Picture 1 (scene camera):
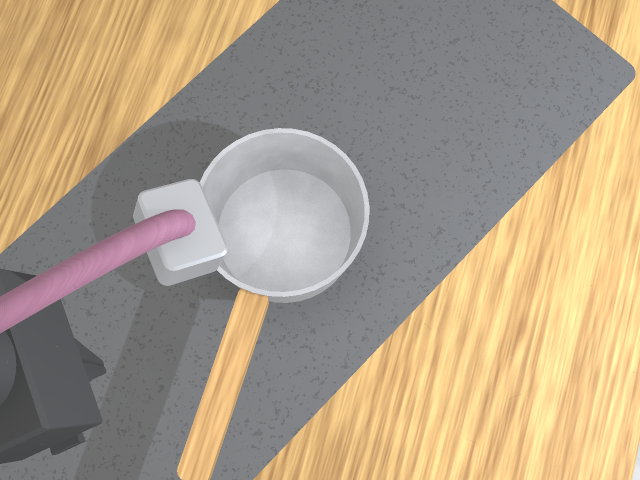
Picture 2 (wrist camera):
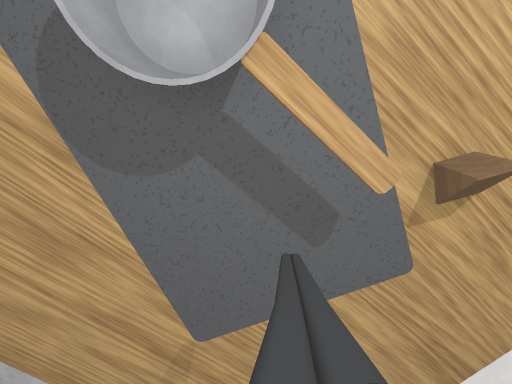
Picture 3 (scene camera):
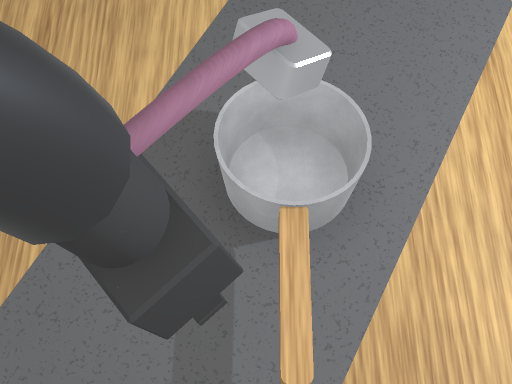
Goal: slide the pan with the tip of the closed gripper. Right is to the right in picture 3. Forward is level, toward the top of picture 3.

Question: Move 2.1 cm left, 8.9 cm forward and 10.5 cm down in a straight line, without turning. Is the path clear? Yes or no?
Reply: Yes
